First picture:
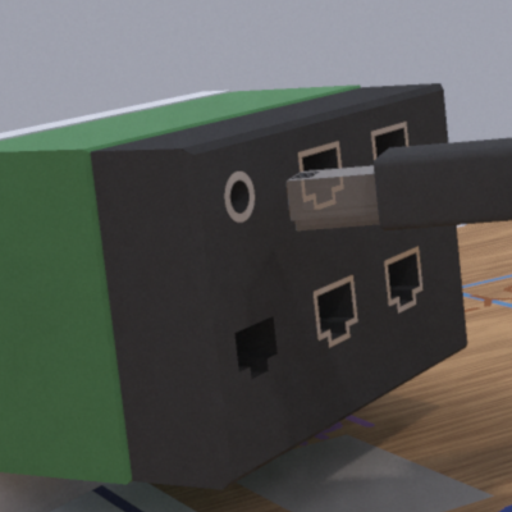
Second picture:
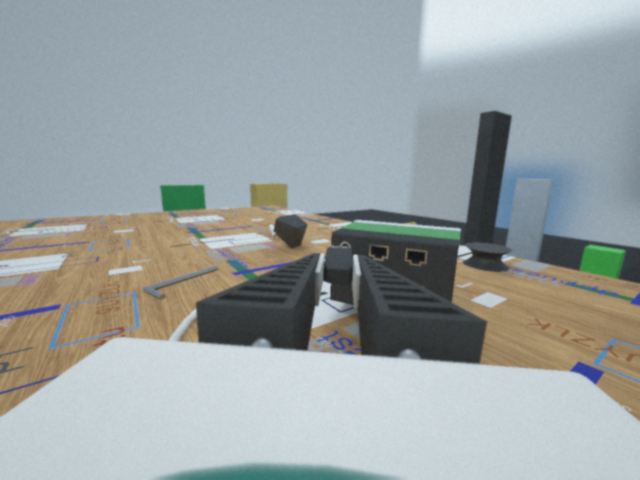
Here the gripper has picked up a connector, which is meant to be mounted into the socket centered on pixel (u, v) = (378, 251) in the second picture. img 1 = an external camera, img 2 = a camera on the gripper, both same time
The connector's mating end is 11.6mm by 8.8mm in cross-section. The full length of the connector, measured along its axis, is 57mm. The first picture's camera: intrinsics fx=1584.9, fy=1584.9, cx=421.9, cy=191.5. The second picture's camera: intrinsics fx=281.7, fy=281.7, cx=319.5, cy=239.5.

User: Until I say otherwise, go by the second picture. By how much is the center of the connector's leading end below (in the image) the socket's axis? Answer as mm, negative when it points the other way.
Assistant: -0.4

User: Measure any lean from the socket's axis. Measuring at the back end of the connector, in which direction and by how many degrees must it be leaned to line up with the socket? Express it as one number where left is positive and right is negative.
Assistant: +22°

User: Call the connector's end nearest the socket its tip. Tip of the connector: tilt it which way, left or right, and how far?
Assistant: 22° to the right

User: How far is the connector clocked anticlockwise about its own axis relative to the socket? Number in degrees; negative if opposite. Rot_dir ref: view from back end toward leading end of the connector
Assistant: -1

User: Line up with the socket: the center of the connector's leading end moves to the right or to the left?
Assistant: right

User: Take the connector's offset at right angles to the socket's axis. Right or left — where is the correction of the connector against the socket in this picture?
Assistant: Right
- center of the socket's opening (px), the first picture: [321, 171]
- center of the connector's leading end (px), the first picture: [294, 196]
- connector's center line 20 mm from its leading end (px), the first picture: [413, 186]
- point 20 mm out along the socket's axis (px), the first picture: [416, 169]
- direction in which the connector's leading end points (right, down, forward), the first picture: [-0.99, 0.08, 0.13]
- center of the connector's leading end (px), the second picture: [339, 250]
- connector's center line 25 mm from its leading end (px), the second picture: [338, 259]
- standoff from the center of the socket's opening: 11.4 mm
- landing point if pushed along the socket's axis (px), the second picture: [344, 246]
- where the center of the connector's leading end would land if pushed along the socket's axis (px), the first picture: [238, 196]

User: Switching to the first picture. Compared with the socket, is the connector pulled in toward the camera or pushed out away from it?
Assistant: Pulled in

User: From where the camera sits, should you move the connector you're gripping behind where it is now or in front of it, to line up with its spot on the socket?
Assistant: Behind
